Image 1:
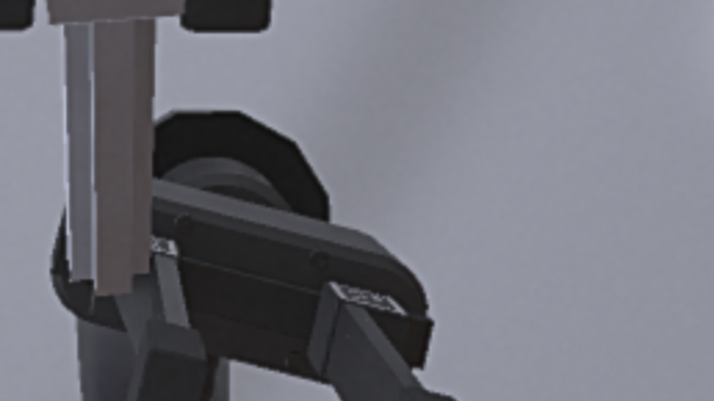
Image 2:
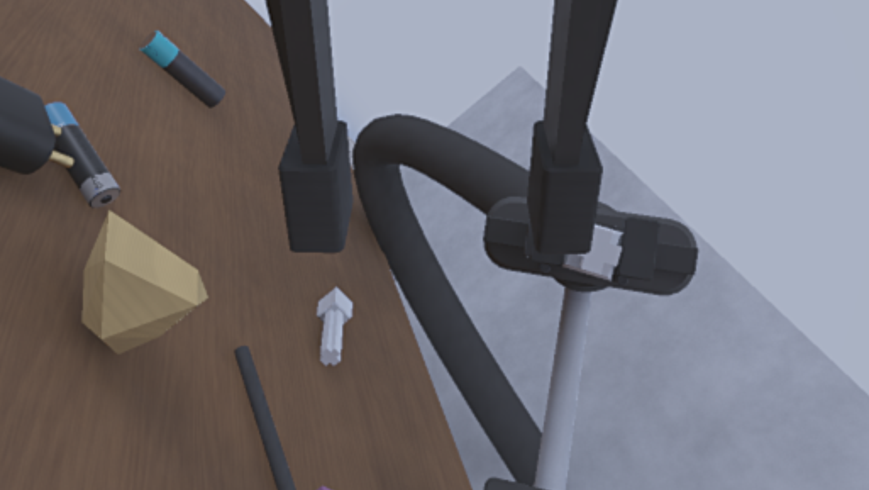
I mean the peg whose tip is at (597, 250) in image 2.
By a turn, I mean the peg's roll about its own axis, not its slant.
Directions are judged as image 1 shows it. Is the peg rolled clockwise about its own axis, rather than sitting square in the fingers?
no
